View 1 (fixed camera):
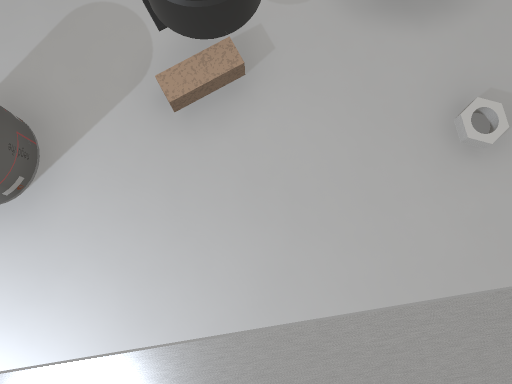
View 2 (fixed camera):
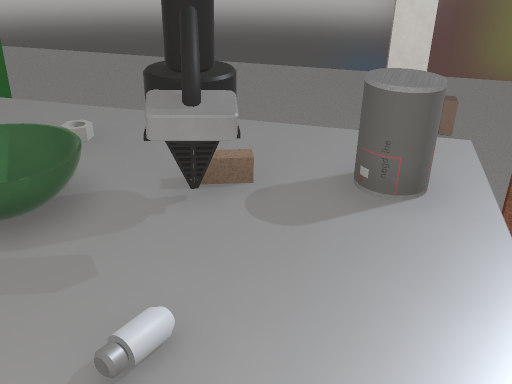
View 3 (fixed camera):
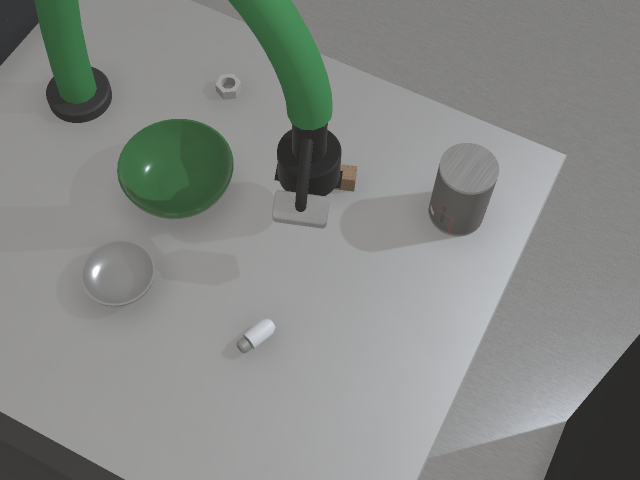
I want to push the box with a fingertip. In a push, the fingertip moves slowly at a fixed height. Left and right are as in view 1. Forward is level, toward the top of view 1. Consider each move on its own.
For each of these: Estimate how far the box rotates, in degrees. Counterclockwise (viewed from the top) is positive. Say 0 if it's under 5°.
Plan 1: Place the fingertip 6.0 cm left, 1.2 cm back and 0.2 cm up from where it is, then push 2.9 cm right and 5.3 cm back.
32
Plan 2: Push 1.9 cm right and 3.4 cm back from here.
-29
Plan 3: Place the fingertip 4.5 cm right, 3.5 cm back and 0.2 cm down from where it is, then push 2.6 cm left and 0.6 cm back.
0
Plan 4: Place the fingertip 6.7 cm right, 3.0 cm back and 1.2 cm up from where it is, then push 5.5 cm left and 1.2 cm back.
0
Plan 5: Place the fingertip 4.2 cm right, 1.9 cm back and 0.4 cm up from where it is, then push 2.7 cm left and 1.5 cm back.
0
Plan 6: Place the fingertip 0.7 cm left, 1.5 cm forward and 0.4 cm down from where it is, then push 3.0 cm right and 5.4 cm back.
-39
